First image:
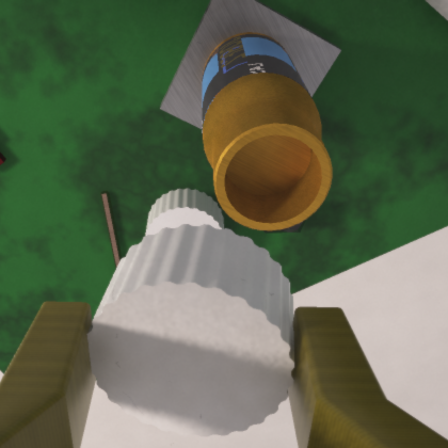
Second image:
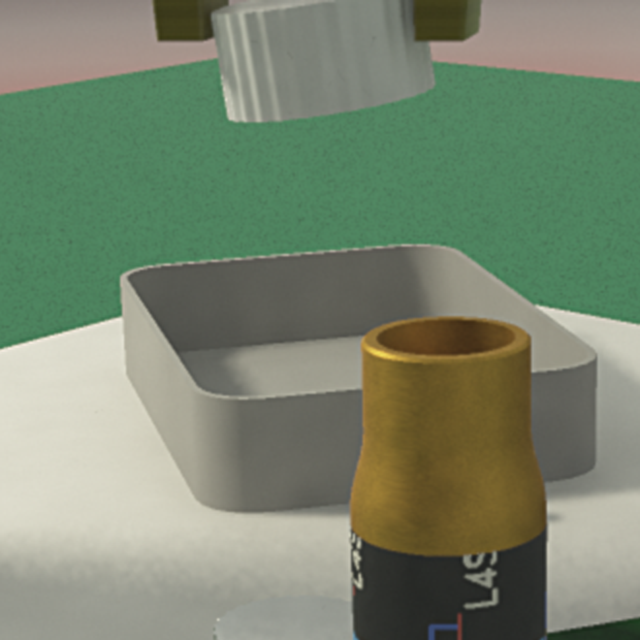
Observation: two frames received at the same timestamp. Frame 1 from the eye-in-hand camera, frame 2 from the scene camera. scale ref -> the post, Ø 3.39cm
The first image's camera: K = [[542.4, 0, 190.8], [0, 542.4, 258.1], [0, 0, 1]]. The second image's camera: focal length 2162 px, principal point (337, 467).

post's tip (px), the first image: (272, 181)
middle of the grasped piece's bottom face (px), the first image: (201, 302)
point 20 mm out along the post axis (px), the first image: (281, 215)
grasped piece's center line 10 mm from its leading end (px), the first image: (194, 332)
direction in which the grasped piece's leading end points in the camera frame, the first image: [0.15, -0.55, 0.82]
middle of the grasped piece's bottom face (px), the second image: (331, 101)
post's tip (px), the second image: (446, 337)
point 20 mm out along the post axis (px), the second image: (444, 238)
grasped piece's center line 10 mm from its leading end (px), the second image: (323, 48)
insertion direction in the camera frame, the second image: [0.03, 0.95, 0.32]
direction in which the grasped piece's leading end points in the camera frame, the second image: [0.16, 0.95, 0.28]
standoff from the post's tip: 47.8 mm
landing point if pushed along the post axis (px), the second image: (338, 342)
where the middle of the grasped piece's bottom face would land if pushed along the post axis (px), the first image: (201, 200)
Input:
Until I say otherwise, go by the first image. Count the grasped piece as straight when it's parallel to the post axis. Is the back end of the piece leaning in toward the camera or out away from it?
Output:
toward
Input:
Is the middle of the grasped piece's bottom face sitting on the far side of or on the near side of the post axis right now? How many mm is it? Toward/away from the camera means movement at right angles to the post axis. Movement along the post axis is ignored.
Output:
3.2 mm to the far side
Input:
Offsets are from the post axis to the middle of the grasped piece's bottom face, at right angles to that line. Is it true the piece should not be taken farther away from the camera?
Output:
Yes
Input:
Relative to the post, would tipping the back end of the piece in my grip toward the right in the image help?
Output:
Yes
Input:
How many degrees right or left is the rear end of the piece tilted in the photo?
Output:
7° left.
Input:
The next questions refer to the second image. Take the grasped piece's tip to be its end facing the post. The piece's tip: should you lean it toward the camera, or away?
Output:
away
